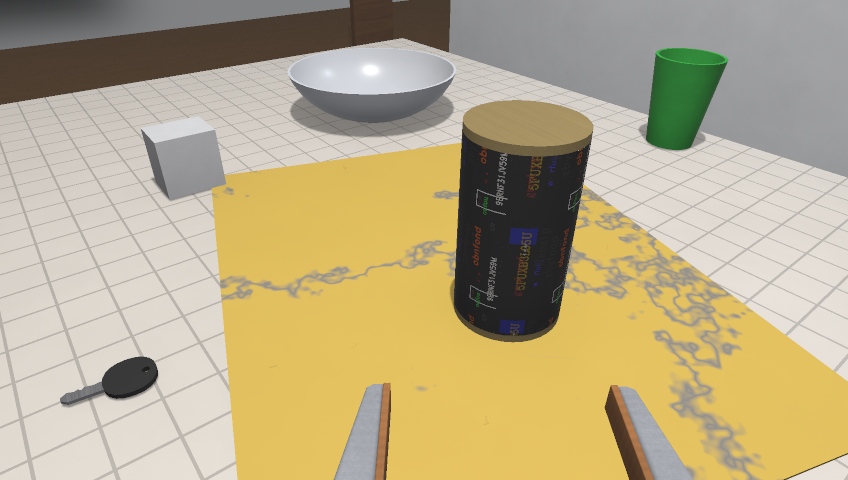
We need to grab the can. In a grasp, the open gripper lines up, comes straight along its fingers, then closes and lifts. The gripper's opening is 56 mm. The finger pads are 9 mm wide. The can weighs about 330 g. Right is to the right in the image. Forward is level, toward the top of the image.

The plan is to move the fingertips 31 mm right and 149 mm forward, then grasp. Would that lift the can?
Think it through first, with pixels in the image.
Open fingertips: (470, 158) and (585, 159)
Their height above the table: 111 mm
Way in: clear.
The fingers overlap it by 11 mm from their tips.
They meet a corner or a slope.
That's too steep for friction to hold.
Answer: No.

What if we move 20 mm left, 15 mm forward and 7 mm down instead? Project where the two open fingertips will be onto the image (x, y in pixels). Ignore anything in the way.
(323, 368) and (517, 370)

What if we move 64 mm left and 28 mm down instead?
(168, 459) and (364, 461)

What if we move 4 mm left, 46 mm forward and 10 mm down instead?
(386, 308) and (551, 310)

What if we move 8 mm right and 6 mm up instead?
(421, 376) and (642, 378)
